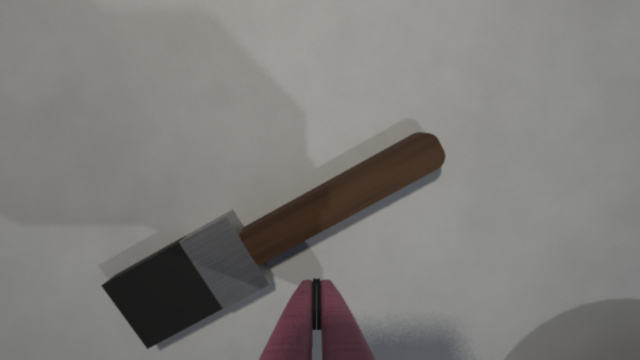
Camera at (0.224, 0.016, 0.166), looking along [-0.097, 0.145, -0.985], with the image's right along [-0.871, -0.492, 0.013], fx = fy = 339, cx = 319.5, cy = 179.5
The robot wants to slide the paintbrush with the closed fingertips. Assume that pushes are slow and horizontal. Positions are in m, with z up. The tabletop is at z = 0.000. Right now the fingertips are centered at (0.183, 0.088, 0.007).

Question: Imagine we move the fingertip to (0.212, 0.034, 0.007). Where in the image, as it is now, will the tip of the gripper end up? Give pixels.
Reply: (319, 165)

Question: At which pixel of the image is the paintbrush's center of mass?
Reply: (252, 245)

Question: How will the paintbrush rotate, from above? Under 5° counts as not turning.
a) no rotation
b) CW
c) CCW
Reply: c

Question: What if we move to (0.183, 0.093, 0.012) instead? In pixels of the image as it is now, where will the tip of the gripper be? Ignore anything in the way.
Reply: (311, 301)
